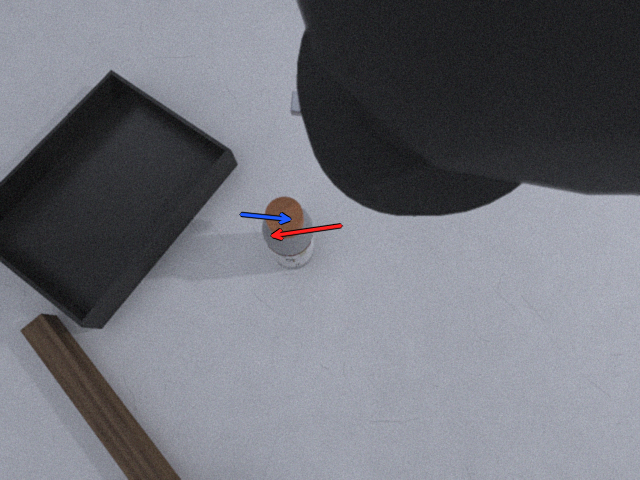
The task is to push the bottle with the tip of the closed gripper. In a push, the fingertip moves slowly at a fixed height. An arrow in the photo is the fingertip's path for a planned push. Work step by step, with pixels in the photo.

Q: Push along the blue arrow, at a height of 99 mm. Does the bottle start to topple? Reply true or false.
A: Center of mass: [289, 236]
Path: [241, 214] to [288, 219]
The push is 99 mm up, and the edge of the base is 21 mm past the center of mass.
Tipping takes table friction over about 0.2, and most tables have more.
Answer: true
